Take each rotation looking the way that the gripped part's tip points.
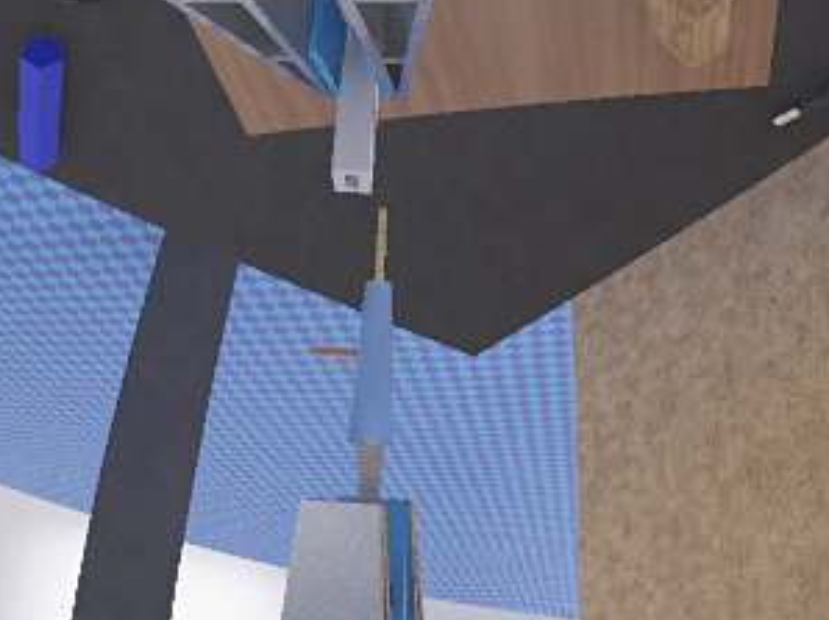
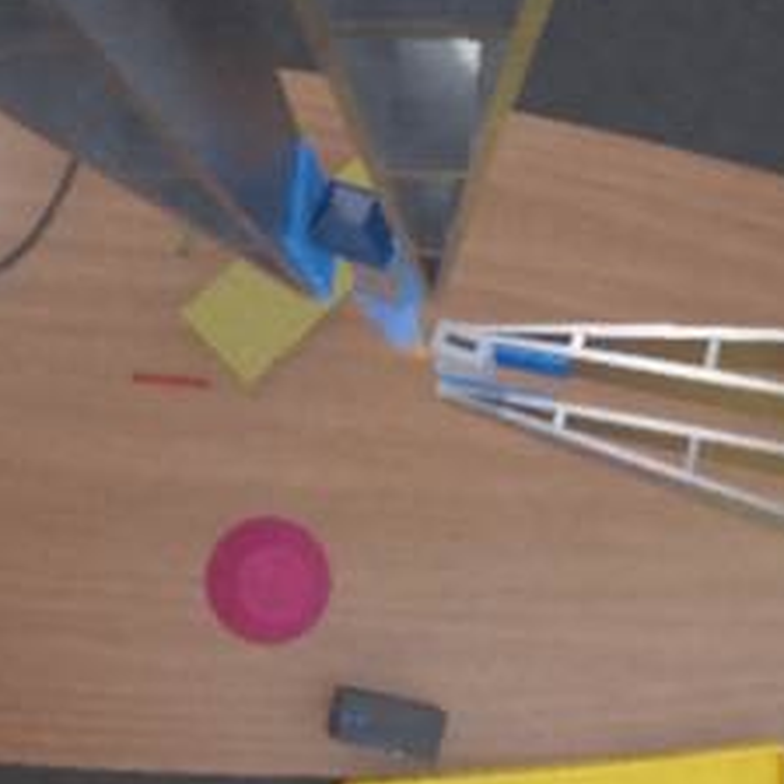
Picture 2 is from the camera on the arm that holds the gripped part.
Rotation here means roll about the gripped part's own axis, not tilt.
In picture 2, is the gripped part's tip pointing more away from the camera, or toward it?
away
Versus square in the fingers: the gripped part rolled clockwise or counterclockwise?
clockwise
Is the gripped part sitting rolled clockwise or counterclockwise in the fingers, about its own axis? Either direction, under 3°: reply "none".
clockwise
